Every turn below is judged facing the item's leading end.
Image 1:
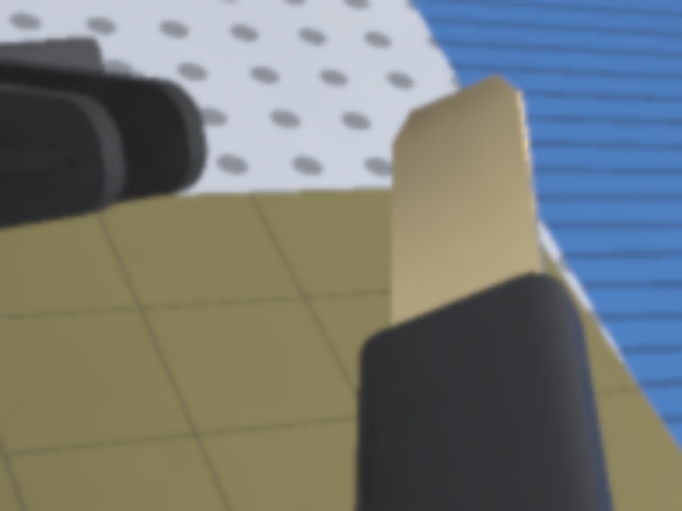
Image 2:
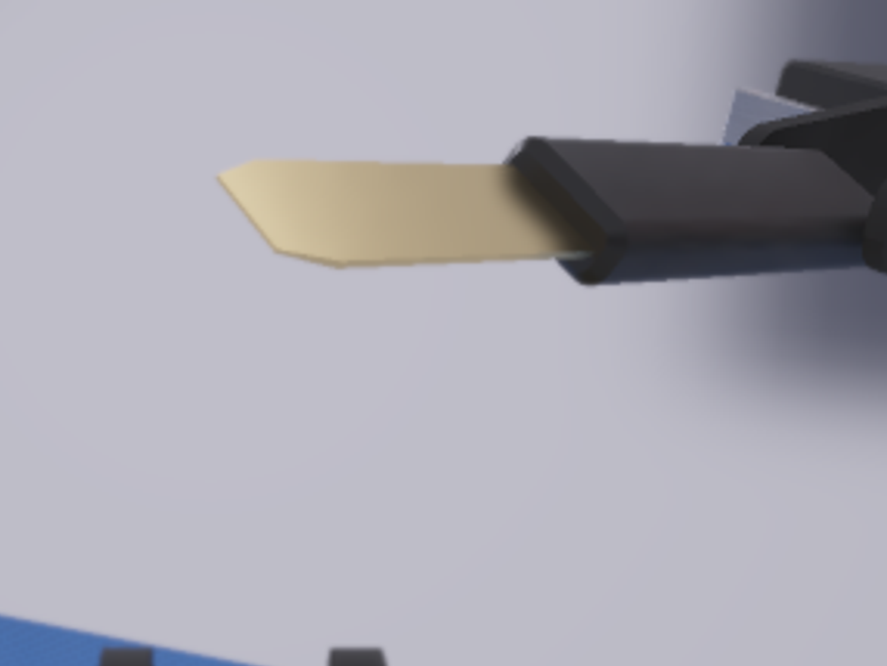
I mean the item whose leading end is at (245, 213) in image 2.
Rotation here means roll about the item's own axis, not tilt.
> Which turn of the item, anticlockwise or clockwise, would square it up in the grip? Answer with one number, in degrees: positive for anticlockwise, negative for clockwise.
24.2

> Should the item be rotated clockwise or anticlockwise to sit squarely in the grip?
Anticlockwise
